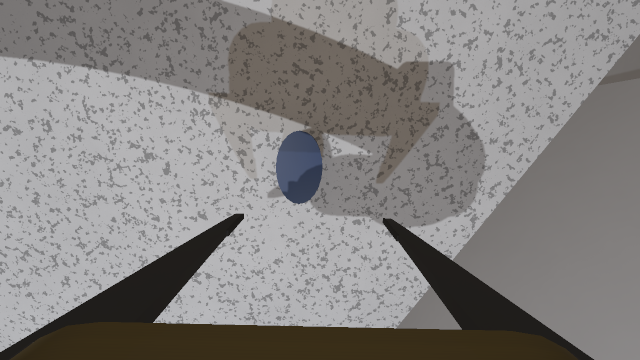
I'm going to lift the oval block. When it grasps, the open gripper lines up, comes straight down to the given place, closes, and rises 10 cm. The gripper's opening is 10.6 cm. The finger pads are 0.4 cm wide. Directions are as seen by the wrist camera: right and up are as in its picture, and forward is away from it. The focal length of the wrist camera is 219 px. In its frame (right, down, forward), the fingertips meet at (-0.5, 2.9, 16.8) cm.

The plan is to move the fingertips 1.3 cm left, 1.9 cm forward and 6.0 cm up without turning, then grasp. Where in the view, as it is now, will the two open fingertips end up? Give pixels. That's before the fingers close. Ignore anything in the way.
(236, 140) and (361, 145)

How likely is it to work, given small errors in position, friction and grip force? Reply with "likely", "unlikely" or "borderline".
borderline

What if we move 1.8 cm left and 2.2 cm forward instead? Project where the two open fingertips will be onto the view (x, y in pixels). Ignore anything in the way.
(232, 211) and (355, 215)

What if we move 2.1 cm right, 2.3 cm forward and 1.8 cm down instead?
(278, 232) and (399, 236)

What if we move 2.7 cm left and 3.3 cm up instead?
(208, 171) and (347, 176)

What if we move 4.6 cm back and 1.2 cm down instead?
(215, 250) and (406, 256)

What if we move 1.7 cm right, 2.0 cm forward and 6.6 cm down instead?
(272, 289) and (395, 292)

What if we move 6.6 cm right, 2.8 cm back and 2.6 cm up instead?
(332, 182) and (496, 188)

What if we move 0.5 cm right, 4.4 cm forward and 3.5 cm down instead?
(265, 245) and (374, 248)
